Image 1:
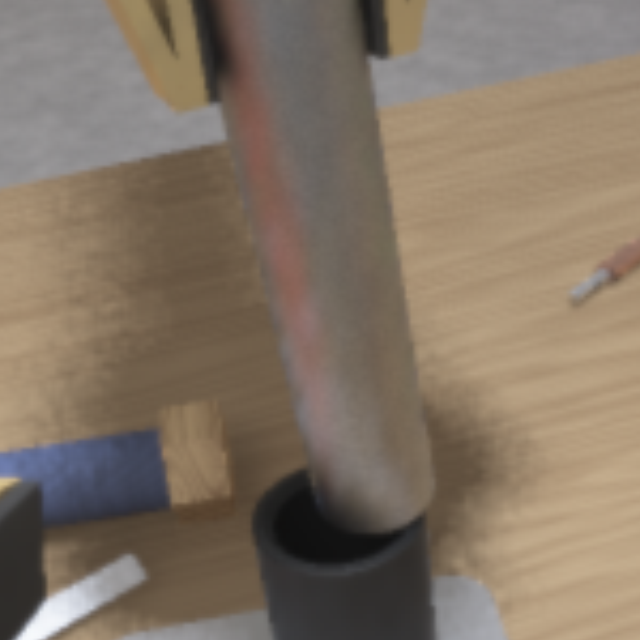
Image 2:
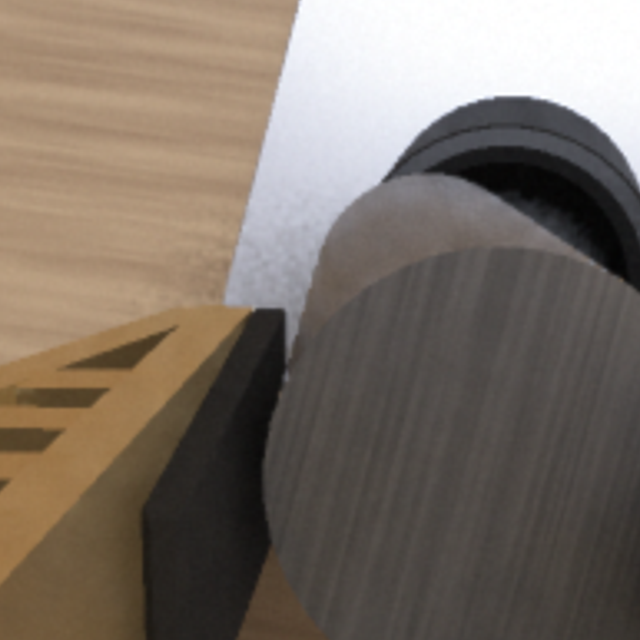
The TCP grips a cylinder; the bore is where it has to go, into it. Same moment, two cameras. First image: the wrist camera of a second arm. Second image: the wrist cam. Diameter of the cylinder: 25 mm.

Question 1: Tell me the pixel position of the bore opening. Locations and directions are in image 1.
(338, 512)
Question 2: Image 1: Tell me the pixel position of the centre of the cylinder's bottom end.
(375, 489)
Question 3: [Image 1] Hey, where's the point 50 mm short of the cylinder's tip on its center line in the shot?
(337, 298)
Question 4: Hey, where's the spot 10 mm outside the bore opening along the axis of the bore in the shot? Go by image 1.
(332, 475)
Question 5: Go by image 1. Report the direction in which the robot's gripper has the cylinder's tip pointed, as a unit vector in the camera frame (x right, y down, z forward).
[0.13, 0.71, 0.70]
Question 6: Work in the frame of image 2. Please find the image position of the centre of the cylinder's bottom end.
(427, 285)
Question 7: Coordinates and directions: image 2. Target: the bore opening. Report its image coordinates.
(505, 286)
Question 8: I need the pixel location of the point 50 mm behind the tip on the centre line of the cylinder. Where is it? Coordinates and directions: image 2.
(445, 335)
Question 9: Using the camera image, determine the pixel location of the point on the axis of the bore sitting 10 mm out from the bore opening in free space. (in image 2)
(503, 300)
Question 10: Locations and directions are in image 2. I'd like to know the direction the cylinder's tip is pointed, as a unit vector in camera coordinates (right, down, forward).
[-0.09, -0.09, 0.99]
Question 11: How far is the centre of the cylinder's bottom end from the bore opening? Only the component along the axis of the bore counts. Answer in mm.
3.0 mm
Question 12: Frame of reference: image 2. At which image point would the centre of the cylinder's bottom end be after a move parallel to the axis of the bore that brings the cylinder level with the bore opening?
(428, 281)
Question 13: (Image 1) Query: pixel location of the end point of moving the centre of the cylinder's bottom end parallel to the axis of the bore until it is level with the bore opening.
(376, 500)
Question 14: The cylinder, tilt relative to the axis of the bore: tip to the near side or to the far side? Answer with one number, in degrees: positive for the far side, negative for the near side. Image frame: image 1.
5
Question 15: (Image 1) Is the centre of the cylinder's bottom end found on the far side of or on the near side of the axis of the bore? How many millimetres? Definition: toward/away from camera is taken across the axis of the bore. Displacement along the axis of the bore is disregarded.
far side, 2.5 mm
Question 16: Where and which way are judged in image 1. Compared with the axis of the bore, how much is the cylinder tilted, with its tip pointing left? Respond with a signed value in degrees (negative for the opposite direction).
-3
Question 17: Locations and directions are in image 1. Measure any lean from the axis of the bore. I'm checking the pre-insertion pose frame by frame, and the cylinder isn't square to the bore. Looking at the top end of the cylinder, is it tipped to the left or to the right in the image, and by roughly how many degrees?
To the left, about 3°
